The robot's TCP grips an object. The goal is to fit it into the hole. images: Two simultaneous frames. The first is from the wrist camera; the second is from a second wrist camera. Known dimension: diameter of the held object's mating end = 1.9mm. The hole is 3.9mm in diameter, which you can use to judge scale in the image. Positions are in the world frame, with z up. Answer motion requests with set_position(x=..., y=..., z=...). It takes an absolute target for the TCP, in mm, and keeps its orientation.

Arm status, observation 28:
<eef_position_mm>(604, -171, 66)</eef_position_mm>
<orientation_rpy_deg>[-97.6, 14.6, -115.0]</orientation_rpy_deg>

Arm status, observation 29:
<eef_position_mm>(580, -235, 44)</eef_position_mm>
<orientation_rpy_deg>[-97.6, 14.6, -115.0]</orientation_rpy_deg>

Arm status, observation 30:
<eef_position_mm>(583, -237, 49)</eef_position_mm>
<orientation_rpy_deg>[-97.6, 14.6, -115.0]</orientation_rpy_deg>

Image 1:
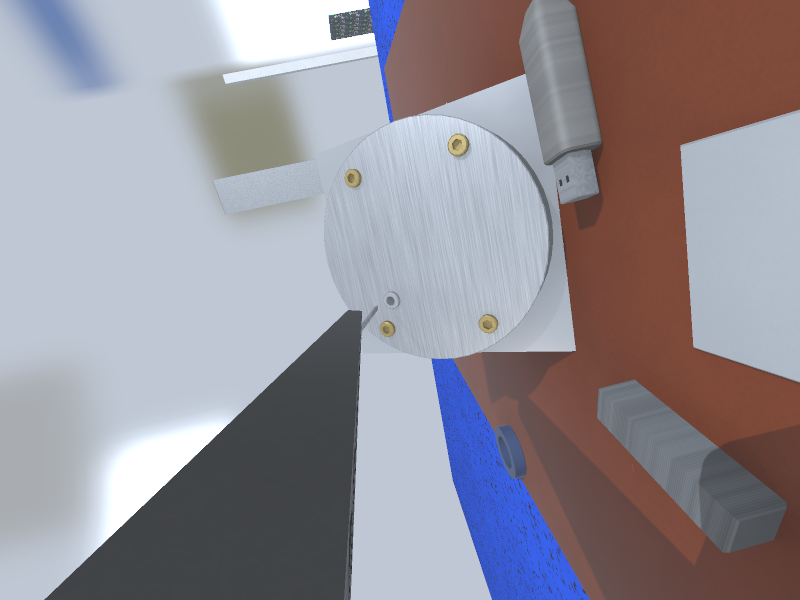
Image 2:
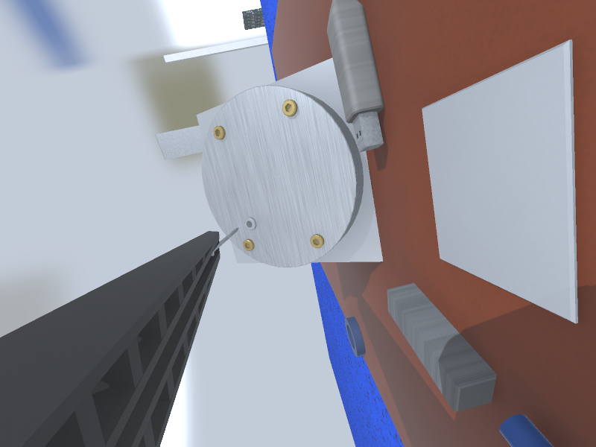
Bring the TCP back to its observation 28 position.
set_position(x=604, y=-171, z=66)

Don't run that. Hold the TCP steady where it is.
set_position(x=583, y=-237, z=49)
